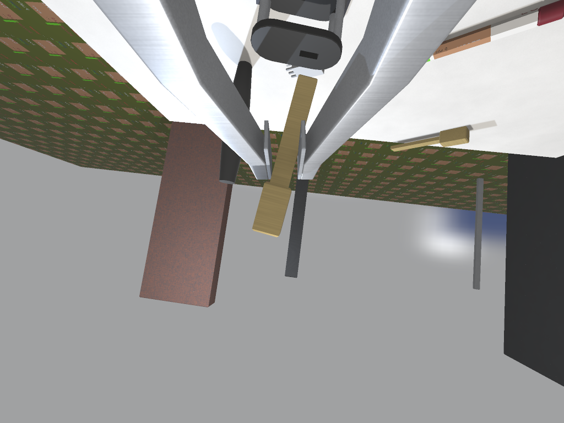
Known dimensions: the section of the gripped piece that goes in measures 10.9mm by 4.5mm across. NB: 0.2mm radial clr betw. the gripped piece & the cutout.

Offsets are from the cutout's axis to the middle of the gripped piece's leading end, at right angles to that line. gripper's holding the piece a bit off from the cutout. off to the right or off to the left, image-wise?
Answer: to the right
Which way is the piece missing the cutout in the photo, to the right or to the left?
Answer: It's missing it to the right.
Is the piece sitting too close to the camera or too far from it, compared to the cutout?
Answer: Too close
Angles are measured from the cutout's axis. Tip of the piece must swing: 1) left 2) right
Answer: 1
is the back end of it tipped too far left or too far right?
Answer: left
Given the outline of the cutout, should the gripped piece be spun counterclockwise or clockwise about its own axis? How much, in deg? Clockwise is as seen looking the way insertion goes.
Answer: clockwise, 7 degrees
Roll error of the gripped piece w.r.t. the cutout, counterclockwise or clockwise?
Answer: counterclockwise
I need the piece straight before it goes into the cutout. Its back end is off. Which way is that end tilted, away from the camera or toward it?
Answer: Away from the camera.
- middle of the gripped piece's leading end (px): [308, 77]
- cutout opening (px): [308, 55]
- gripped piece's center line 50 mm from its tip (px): [284, 164]
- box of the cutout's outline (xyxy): [299, 50, 318, 59]
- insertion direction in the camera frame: [0.13, -0.99, 0.12]
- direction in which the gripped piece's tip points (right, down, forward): [0.26, -0.96, -0.04]
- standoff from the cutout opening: 22 mm
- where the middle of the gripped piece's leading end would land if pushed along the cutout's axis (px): [312, 42]
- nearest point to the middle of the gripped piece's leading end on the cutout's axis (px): [304, 88]
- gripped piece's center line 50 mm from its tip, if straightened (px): [297, 163]
